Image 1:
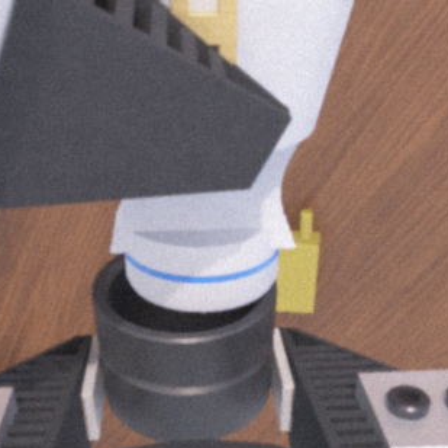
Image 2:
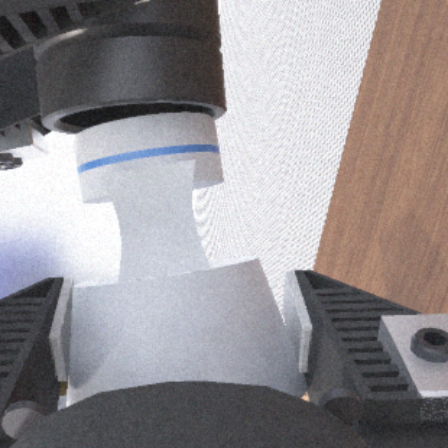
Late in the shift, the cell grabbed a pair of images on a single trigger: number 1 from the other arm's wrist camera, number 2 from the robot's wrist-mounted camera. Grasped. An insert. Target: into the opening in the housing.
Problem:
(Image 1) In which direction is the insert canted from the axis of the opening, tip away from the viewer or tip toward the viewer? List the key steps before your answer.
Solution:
Tip at x=202, y=273
30 mm back along its center line: x=198, y=83
If it were straight, that would be at x=199, y=87
The difference has a component of 4.6 px away from the viewer
At about 2.28 px/mm, that's 4.6 / 2.28 = 2.0 mm
Its rear end leans asin(2.0 / 30) = 4° that way, so its tip points toward the viewer
Final answer: toward

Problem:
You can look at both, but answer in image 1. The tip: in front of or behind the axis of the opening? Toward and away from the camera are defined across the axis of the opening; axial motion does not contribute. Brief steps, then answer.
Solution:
Image 1: tip at x=202, y=273, opening at x=184, y=282
Image 2: tip at x=143, y=128, opening at x=135, y=120
Let g be the gap along the axis, d the offset away from image 1's camera, and s the offset to the right in image 1
s ≈ 3.0 mm
In image 1 it looks 1.4 mm out along the axis: 0.84 g + 0.55 d - 0.01 s = 1.4
In image 2 it looks 1.2 mm across the axis (right is positive): 1.0 d + 0.03 s = 1.2
Solving: g = 1.0 mm, d = 1.1 mm
Final answer: behind

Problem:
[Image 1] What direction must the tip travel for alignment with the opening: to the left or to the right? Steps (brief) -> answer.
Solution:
Tip at x=202, y=273, opening at x=184, y=282
Gap along the axis ≈ 1.0 mm
Pushed straight in, it lands at x=202, y=278
Its miss has a component of 18.1 px to the right
Scale that way ≈ 6.0 px/mm
Offset = 18.1 / 6.0 = 3.0 mm
Final answer: left
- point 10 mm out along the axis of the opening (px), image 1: x=182, y=228
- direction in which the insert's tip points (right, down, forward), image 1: [0.00, 0.82, 0.58]
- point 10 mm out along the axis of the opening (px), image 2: x=141, y=180
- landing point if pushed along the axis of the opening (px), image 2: x=143, y=123

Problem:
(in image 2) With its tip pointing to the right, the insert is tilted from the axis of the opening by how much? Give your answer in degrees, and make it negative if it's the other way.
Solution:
-4
